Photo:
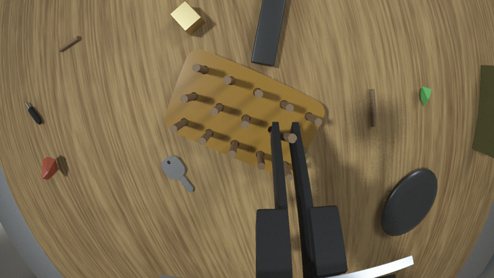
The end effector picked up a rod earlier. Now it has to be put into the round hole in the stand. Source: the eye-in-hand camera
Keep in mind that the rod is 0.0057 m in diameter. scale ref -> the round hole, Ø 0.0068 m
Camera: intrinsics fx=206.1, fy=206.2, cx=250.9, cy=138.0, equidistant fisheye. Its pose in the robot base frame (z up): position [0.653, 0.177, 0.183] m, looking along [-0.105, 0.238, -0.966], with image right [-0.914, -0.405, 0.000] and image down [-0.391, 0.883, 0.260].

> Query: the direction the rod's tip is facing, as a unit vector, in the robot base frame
[0.12, 0.24, -0.96]
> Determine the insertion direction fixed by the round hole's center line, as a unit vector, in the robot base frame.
[0.00, 0.00, -1.00]
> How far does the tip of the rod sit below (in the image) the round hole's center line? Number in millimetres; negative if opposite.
0.3
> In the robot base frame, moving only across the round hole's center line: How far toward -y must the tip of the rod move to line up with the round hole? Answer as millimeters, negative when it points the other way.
0.3
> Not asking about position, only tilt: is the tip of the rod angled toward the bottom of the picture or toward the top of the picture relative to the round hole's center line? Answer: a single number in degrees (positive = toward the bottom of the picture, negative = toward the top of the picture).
10
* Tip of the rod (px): (273, 134)
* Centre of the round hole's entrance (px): (271, 130)
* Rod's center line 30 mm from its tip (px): (287, 137)
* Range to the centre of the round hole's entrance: 17.0 cm
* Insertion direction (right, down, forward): [0.00, -0.26, 0.97]
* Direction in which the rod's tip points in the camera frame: [-0.21, -0.08, 0.97]
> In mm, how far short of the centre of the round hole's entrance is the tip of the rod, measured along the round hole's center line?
Can't tell exactly from nearly end-on: probably 7 to 25 mm. A look from the side would help.
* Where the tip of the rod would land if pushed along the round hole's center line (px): (271, 130)
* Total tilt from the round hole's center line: 16°
